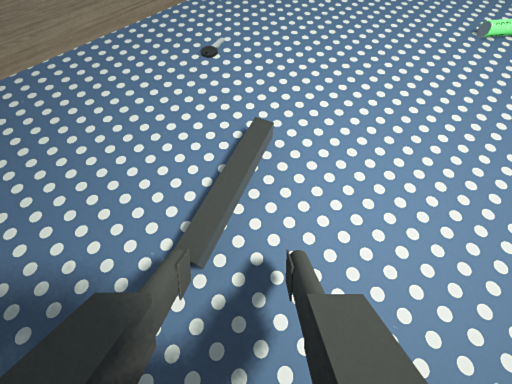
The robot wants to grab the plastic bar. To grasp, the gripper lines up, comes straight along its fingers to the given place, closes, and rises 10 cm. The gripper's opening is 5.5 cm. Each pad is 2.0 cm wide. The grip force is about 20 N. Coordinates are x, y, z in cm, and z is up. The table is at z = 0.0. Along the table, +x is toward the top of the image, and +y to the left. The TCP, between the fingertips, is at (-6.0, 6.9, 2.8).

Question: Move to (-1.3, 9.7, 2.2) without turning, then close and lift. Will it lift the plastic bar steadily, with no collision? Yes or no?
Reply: No
